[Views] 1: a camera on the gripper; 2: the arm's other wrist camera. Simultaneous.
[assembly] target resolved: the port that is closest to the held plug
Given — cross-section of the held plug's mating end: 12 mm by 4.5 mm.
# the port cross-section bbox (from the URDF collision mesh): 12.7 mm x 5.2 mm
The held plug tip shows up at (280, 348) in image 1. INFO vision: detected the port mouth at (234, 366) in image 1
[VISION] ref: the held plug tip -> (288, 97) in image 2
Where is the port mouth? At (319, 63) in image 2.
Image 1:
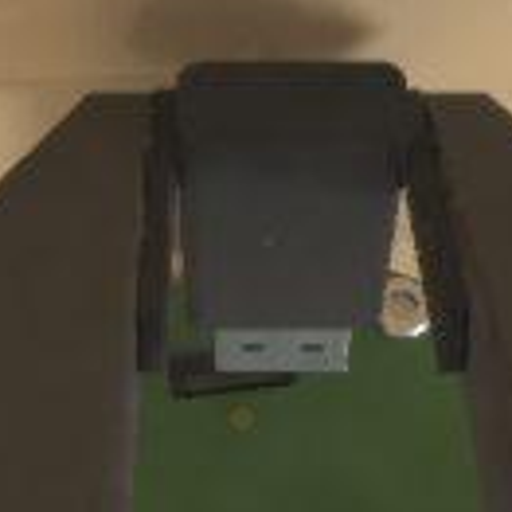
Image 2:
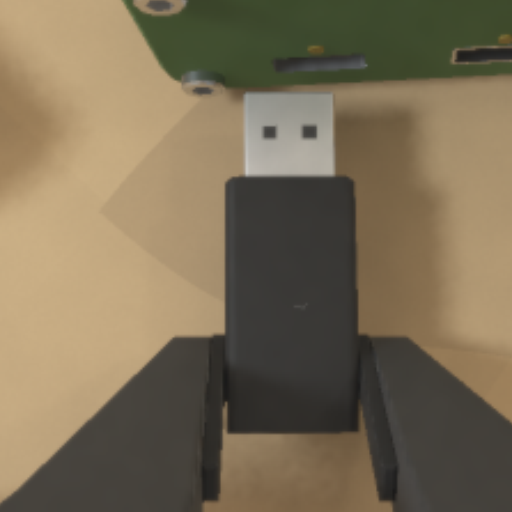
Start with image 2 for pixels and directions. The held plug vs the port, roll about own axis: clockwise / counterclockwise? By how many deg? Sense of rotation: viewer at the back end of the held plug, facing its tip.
clockwise, 7.3°

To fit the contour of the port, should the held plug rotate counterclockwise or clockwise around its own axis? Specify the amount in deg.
counterclockwise, 7.3°

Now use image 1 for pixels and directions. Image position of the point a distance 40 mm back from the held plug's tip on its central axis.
(290, 136)

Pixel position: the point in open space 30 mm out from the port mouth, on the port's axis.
(233, 223)

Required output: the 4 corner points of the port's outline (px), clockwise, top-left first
(165, 349), (296, 333), (304, 383), (171, 400)

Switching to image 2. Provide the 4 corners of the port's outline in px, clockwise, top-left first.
(271, 58), (364, 53), (365, 67), (275, 72)

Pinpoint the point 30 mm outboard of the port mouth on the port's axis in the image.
(323, 278)

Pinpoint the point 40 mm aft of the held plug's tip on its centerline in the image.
(292, 392)

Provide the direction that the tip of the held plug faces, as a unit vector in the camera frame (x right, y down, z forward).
[-0.01, -0.98, 0.19]

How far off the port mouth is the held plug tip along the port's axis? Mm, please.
5.0 mm

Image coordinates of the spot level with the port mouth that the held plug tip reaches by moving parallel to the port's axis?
(288, 62)

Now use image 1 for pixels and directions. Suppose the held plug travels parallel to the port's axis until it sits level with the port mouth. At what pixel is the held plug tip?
(279, 369)

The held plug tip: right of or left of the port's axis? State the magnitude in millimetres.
right, 4.3 mm
